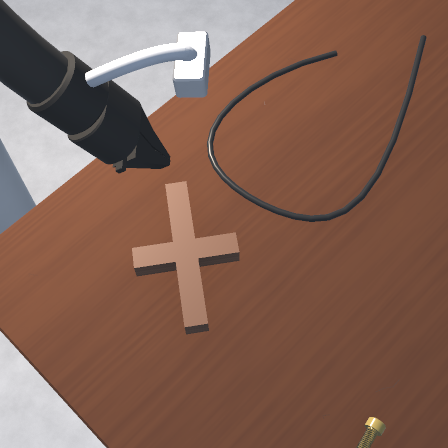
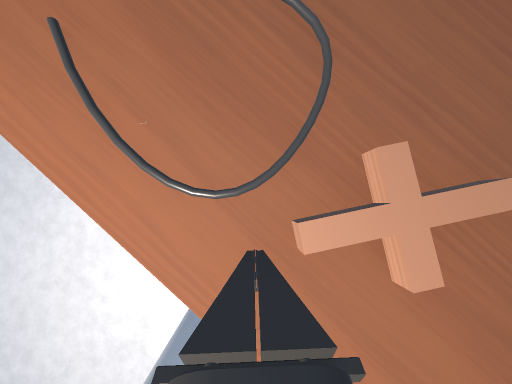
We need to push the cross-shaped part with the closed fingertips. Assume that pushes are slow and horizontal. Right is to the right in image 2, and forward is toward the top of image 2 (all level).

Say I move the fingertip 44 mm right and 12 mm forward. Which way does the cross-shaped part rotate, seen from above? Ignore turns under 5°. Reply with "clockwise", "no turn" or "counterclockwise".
no turn

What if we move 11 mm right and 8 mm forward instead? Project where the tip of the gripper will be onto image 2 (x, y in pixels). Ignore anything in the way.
(271, 243)
